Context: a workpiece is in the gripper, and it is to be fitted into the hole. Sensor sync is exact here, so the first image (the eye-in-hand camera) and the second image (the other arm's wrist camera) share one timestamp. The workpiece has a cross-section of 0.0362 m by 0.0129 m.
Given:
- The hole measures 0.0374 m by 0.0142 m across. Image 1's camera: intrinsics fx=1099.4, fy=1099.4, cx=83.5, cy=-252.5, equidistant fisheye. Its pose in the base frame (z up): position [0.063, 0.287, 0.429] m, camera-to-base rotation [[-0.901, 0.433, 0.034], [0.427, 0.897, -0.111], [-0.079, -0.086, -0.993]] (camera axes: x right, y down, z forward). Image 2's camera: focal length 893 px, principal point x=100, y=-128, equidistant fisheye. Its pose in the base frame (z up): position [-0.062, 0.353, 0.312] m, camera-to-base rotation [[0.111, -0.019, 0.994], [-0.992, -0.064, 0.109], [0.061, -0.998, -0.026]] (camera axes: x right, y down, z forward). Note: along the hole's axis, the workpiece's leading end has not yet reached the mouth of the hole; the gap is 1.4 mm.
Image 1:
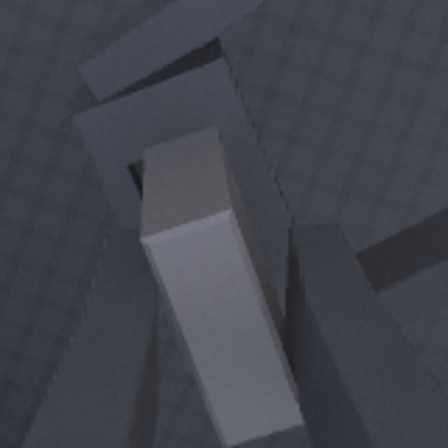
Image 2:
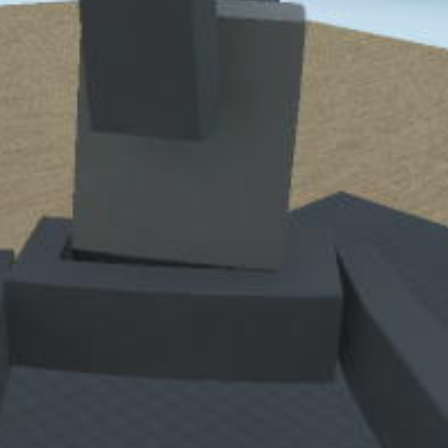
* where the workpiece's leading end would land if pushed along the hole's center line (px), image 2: x=178, y=256
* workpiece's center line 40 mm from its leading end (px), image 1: x=226, y=322
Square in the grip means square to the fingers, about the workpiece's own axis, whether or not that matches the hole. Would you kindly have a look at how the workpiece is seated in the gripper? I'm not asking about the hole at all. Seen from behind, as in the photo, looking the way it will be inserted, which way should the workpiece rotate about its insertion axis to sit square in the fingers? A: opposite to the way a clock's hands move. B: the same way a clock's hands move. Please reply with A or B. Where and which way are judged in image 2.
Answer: B
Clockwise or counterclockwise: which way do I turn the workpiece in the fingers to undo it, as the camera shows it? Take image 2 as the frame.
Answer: clockwise
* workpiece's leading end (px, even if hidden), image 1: x=213, y=226
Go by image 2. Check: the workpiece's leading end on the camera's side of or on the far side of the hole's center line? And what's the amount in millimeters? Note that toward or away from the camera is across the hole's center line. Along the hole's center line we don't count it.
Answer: camera's side, 3.0 mm
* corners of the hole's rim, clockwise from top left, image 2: x=72, y=228, x=270, y=236, x=271, y=269, x=57, y=259
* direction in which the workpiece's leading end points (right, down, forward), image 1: [0.07, 0.08, 0.99]
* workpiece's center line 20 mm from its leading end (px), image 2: x=187, y=145
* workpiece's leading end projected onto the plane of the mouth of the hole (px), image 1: x=213, y=223
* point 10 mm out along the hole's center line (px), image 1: x=206, y=263
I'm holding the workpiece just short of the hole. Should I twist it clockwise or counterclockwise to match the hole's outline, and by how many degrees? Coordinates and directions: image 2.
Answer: Counterclockwise, 3 degrees.
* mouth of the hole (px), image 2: x=167, y=249
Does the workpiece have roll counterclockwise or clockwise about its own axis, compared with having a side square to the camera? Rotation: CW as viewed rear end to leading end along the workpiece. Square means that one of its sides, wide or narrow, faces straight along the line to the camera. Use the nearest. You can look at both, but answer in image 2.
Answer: clockwise
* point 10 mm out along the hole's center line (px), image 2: x=168, y=199
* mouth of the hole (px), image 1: x=203, y=240
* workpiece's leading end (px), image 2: x=179, y=249
